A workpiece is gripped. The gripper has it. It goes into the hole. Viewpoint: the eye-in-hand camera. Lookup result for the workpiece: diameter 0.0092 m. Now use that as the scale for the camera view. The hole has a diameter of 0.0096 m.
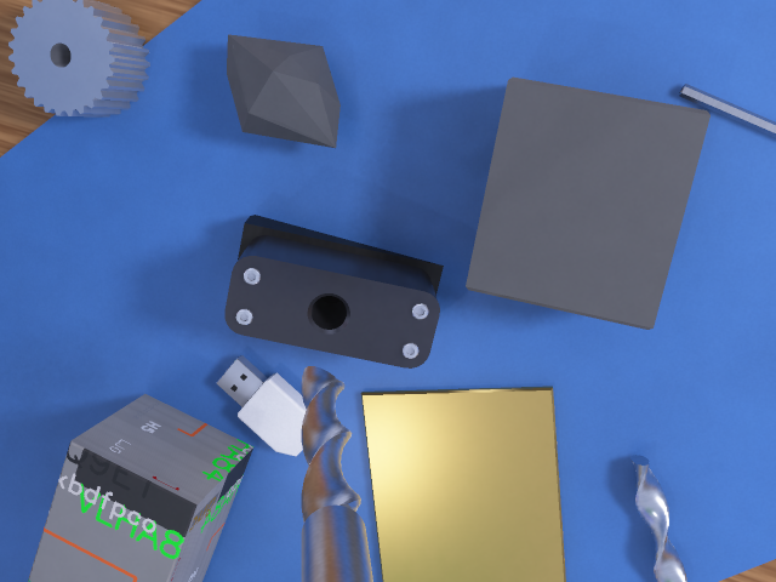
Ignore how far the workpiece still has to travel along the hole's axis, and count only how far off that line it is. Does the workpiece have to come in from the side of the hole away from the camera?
Yes
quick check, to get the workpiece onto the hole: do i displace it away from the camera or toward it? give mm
toward the camera, 1 mm
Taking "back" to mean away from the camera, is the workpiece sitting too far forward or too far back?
too far back
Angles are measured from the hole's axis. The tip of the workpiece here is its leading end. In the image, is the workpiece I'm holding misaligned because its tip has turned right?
No
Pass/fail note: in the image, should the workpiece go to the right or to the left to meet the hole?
To the left
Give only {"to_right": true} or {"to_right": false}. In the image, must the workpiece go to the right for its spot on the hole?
{"to_right": false}
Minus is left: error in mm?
1 mm
